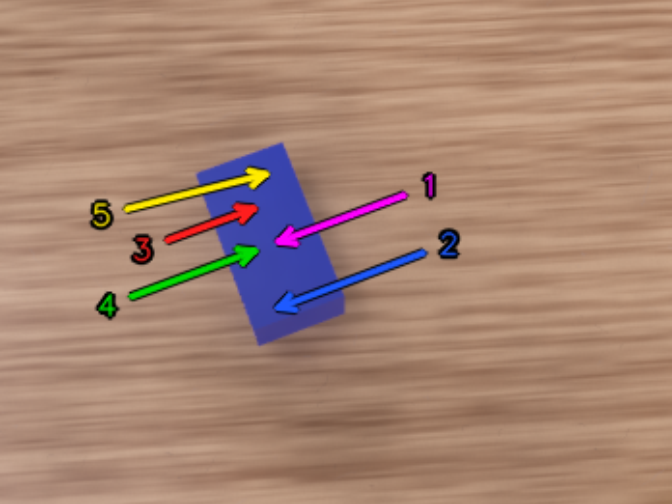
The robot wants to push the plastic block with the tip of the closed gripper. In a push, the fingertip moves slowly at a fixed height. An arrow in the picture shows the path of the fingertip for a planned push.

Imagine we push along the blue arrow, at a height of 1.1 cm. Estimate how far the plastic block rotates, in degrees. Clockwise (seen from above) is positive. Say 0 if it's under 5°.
35
